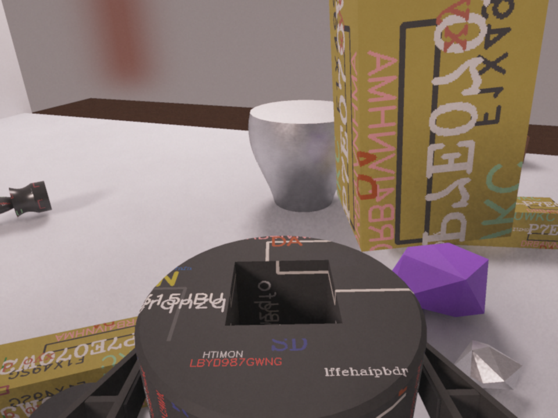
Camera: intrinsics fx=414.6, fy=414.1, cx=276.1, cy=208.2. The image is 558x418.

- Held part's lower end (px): [411, 211]
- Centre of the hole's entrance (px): [282, 289]
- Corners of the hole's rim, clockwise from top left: [234, 261], [328, 259], [342, 323], [224, 325]
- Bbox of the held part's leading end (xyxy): [337, 181, 510, 251]
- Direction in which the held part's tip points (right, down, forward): [0.10, 0.90, 0.43]
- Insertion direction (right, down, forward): [0.02, 0.90, 0.43]
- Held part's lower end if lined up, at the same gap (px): [281, 191]
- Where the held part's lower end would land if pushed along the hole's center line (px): [397, 317]

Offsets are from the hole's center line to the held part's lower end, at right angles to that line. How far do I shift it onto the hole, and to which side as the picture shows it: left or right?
25.3 mm to the left

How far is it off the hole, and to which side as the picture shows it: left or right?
25.3 mm to the right

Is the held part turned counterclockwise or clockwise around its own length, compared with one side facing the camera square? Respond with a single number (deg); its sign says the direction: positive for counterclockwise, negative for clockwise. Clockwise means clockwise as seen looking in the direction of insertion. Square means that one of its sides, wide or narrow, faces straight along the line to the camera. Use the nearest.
19

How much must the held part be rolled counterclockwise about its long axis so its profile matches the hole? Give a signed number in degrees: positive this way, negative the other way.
-2

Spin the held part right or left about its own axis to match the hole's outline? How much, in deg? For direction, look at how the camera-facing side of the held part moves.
2 degrees left

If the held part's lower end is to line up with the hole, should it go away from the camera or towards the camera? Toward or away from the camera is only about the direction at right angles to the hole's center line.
Away

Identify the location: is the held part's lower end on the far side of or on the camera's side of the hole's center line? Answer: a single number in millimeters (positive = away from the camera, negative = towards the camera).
-6.6
